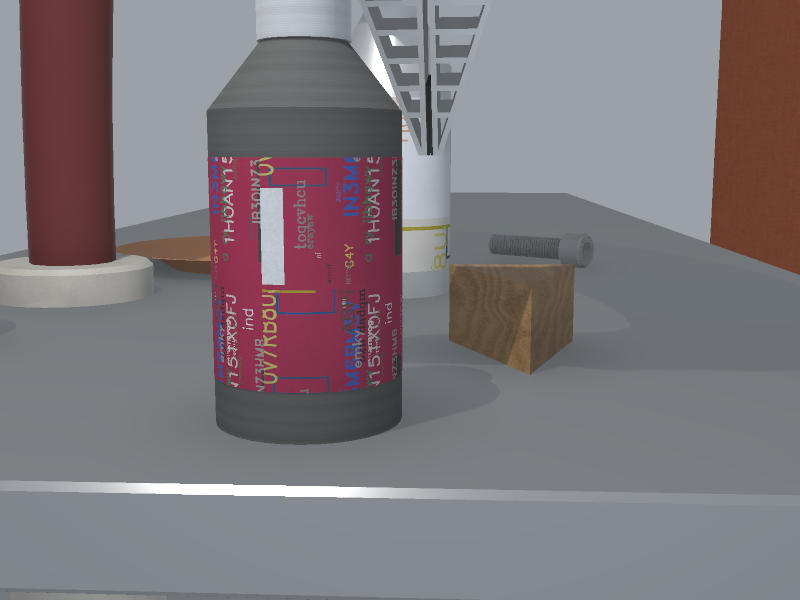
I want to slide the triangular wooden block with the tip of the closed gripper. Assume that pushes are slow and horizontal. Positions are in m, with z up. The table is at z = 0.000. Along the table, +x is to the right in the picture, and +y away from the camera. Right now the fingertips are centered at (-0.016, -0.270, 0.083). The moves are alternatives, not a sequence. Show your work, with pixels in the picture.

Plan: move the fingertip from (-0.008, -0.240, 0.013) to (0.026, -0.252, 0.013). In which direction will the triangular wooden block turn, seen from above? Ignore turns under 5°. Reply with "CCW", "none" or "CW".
Center of mass: (517, 310)
Path: (447, 330) to (538, 337)
Looking along the push, its line passes 0.031 m right of the center of mass.
Pushing on the right turns it counterclockwise.
Answer: CCW

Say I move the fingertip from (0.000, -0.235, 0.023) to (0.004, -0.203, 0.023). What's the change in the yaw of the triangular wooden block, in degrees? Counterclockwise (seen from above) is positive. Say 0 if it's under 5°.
Center of mass: (517, 310)
Path: (467, 302) to (470, 290)
Looking along the push, its line passes 0.020 m left of the center of mass.
Pushing on the left turns it clockwise.
Answer: -18

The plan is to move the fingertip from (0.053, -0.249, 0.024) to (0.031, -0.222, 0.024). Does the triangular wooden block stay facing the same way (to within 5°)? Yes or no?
Center of mass: (517, 310)
Path: (608, 307) to (540, 296)
Looking along the push, its line passes 0.004 m right of the center of mass.
That leaves almost no lever to turn it.
Answer: Yes
